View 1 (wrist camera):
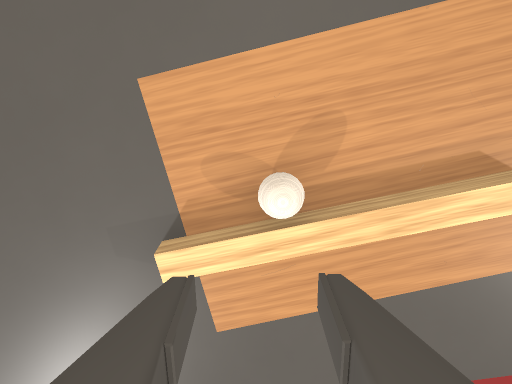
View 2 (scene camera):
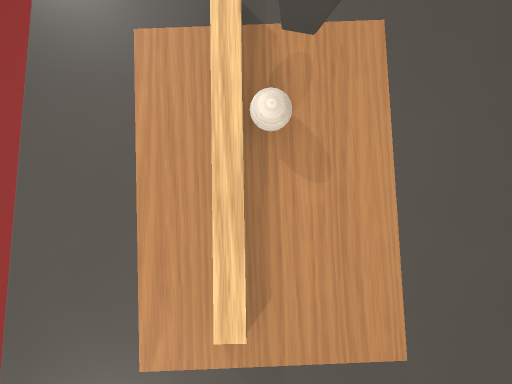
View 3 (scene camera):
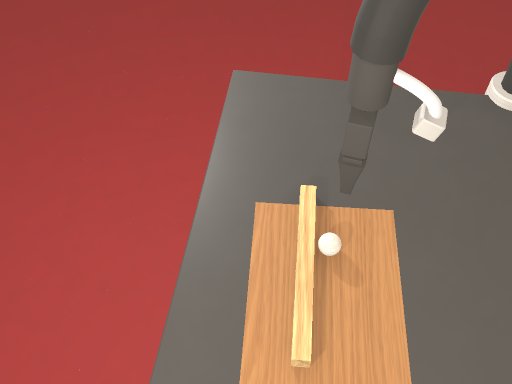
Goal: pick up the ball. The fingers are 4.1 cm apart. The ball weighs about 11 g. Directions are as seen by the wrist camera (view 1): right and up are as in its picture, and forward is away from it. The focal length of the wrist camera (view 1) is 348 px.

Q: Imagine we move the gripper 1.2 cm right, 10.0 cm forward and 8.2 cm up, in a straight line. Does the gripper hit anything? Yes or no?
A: No

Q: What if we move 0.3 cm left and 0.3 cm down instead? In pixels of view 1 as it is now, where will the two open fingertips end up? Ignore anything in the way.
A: [186, 301] and [308, 299]

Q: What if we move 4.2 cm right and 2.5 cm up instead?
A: [321, 219] and [442, 217]
